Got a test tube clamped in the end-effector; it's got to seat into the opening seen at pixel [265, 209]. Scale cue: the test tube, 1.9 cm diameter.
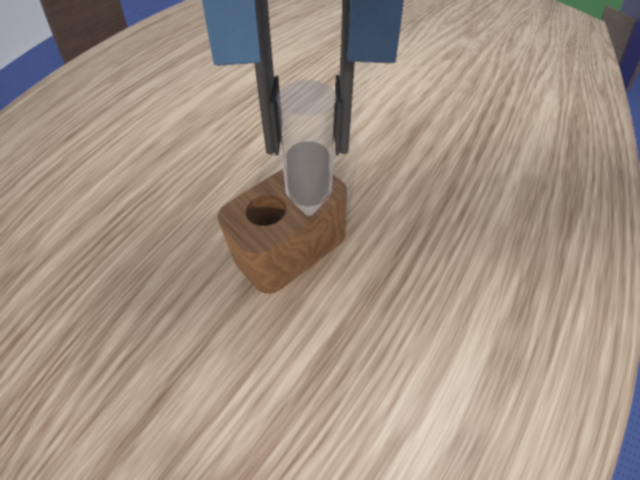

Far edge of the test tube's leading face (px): (308, 207)
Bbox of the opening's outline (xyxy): [245, 194, 286, 226]
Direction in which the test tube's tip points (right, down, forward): [-0.01, 0.50, 0.86]
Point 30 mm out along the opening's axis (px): (256, 167)
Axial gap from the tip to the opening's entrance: 17.1 mm
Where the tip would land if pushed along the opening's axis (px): (311, 234)
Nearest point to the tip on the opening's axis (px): (260, 186)

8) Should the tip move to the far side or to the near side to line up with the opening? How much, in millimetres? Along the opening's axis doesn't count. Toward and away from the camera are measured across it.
Far side, 20.5 mm

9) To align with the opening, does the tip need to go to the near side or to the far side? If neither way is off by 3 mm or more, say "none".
Far side

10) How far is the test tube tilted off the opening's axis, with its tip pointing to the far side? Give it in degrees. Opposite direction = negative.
7

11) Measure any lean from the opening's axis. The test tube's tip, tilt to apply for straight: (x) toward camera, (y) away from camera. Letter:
x

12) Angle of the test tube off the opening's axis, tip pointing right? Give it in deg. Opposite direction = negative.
-1

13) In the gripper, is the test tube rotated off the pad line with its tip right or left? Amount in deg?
Left, 1°
